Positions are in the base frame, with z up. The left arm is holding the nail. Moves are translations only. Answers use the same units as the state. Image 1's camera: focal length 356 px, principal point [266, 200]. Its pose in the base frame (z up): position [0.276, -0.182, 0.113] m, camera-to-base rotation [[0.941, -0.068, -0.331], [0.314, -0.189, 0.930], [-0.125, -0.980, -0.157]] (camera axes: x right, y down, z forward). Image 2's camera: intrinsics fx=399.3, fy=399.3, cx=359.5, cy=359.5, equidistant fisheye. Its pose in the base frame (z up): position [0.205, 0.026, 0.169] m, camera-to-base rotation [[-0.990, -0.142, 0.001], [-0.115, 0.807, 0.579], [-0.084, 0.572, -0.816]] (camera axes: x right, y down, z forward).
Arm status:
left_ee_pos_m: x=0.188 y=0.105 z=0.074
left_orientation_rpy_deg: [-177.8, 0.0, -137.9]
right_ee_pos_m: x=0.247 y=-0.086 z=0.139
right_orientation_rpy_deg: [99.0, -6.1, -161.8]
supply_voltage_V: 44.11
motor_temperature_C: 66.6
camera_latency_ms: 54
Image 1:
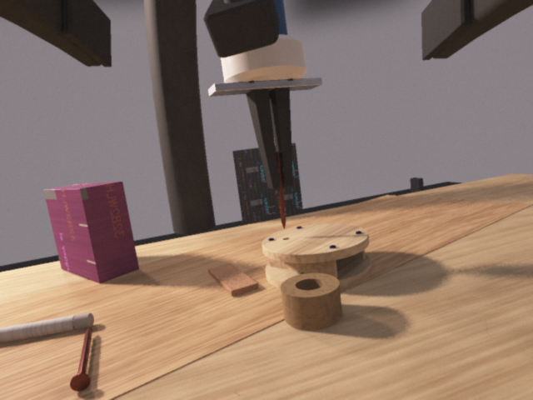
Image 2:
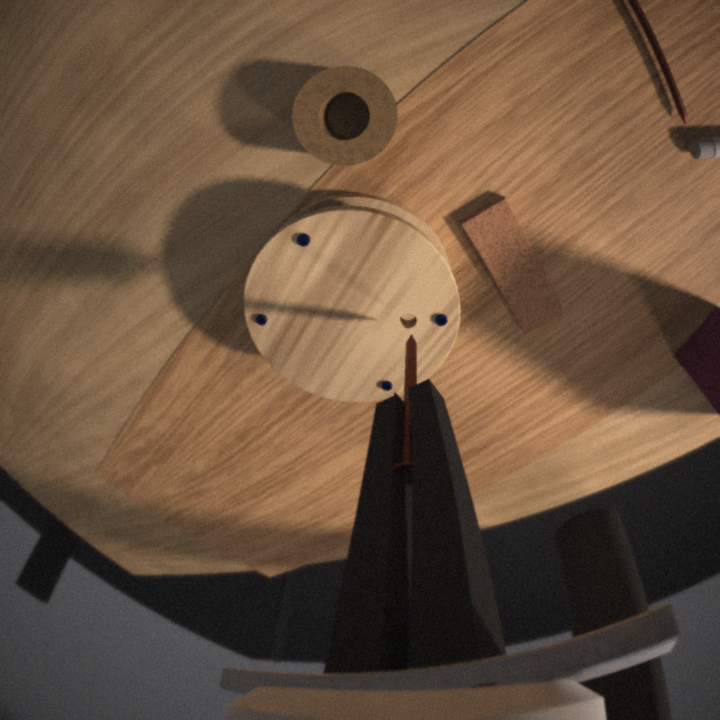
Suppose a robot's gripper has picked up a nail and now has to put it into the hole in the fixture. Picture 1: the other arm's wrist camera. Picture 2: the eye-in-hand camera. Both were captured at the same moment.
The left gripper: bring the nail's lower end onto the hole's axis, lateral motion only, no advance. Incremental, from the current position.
x=0.001 y=-0.001 z=0.000

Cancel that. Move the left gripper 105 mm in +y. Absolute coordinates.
x=0.188 y=0.210 z=0.074
